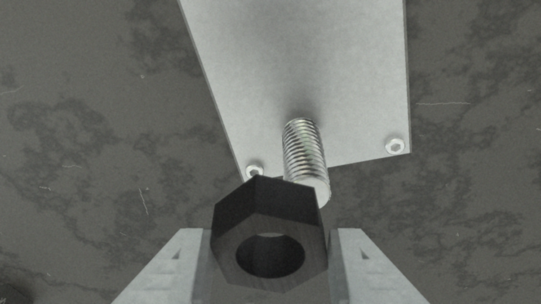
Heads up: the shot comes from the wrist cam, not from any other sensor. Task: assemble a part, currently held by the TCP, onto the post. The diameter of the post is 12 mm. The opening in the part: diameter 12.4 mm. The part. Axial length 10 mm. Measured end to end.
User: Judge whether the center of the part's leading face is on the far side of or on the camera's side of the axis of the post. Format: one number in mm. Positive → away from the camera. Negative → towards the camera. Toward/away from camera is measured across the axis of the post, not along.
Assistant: -13.6
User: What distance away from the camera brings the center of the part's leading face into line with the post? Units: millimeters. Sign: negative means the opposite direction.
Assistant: 13.6
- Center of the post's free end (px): [307, 196]
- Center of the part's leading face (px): [270, 215]
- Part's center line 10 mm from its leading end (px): [270, 255]
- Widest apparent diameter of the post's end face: 46 px
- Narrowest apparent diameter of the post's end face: 34 px
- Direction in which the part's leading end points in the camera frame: [0.00, -0.60, 0.80]
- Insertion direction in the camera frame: [0.00, -0.60, 0.80]
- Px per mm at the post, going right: 4.0
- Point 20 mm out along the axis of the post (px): [314, 260]
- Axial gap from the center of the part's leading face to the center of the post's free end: 19.6 mm
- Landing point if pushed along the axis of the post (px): [270, 154]
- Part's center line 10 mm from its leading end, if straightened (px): [270, 255]
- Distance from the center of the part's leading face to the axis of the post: 16.0 mm
